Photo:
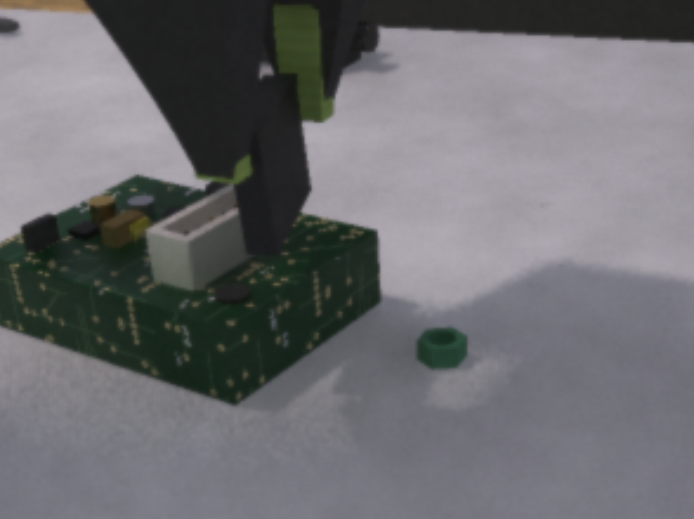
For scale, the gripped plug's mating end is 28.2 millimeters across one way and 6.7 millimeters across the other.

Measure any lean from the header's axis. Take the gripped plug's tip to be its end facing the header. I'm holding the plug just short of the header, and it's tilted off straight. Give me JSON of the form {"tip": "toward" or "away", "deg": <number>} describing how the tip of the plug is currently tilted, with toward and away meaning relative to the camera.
{"tip": "away", "deg": 3}
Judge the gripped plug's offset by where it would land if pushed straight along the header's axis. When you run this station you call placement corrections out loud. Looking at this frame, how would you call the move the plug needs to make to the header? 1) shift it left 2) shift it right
1
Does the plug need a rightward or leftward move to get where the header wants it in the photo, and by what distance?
Leftward, 13 mm
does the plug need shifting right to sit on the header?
no
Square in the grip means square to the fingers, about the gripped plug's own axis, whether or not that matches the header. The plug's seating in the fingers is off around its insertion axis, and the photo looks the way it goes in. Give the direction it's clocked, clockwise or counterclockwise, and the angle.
counterclockwise, 13°
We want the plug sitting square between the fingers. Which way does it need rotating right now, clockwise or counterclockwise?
It needs rotating clockwise, by 13°.
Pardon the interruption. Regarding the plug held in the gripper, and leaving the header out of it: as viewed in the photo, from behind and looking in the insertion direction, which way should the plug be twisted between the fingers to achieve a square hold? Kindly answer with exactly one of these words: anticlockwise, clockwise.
clockwise
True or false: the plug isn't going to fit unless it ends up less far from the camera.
False
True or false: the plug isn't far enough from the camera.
True
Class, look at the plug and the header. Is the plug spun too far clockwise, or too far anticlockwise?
anticlockwise
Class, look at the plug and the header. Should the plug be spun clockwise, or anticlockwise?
clockwise
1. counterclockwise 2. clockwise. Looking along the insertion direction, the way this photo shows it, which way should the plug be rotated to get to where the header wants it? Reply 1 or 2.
2
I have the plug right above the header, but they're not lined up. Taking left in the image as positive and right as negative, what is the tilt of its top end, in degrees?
4°
